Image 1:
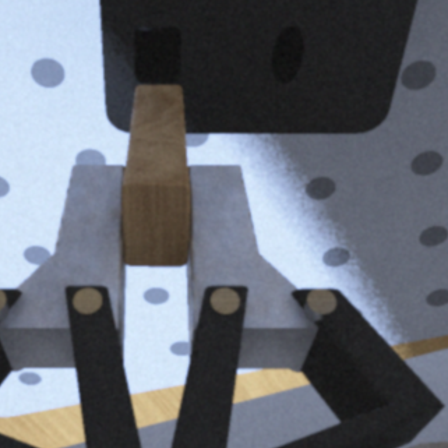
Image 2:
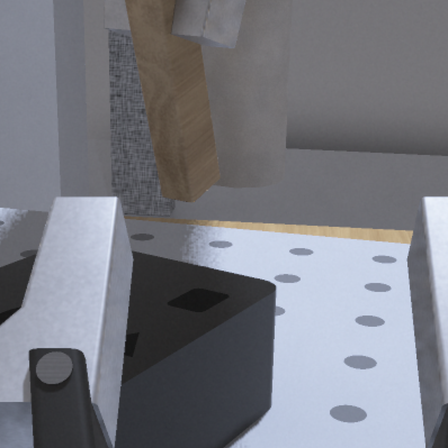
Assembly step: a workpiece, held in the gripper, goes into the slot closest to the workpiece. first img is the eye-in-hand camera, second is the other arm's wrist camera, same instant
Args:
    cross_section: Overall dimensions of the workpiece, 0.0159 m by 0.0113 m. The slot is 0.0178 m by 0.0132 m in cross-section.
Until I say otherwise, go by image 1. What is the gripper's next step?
Swing the workpiece's back end 17 deg to the far side, pivoting on its leading end. Move the workpiece 4.1 mm to the far side. Then slide it straight in.
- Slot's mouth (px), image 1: (157, 55)
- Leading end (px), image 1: (158, 116)
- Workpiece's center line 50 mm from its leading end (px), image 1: (156, 198)
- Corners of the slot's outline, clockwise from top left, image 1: (133, 26), (181, 26), (180, 82), (135, 82)
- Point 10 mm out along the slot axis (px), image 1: (157, 74)
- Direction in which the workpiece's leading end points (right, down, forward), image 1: [0.02, -0.44, 0.90]
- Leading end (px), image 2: (191, 187)
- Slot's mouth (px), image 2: (198, 299)
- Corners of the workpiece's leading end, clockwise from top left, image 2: (160, 197), (189, 171), (222, 177), (193, 203)
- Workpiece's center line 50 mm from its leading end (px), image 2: (163, 18)
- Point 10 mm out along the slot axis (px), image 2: (198, 268)
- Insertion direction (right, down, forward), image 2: [-0.03, 0.94, 0.33]
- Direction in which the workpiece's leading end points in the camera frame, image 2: [0.10, 0.82, 0.57]
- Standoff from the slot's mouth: 36.0 mm
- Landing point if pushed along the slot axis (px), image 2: (190, 303)
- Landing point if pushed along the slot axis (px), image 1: (158, 42)
